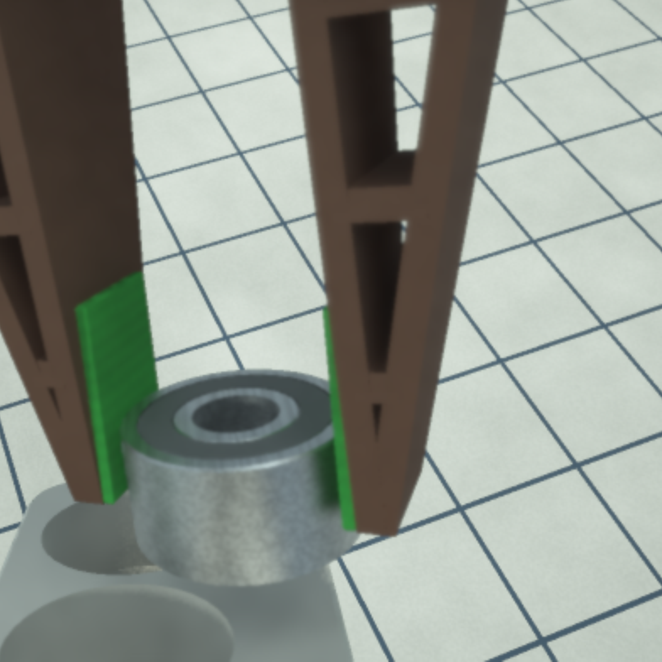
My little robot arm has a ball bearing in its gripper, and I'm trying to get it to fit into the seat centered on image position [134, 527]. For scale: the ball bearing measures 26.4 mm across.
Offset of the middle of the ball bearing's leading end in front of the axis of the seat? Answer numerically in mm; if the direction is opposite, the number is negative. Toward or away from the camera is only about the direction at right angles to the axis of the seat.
+24.6
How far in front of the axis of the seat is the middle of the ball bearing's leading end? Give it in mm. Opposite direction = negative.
+24.6
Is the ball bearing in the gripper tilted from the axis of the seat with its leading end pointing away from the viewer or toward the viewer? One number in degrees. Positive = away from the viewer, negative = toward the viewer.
+4
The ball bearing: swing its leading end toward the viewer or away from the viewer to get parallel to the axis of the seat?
toward
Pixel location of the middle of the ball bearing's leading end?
(248, 517)
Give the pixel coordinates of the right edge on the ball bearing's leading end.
(362, 504)
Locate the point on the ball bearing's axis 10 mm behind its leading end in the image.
(238, 438)
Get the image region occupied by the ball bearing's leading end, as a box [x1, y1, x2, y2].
[136, 464, 364, 585]
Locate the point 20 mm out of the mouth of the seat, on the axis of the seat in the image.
(122, 393)
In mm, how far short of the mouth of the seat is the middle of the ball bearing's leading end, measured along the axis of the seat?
12.0 mm
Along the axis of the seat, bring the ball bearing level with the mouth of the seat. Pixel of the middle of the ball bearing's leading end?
(255, 613)
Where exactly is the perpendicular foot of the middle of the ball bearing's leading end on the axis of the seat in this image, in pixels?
(127, 448)
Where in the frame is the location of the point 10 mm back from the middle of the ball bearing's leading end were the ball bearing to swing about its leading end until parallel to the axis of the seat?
(242, 435)
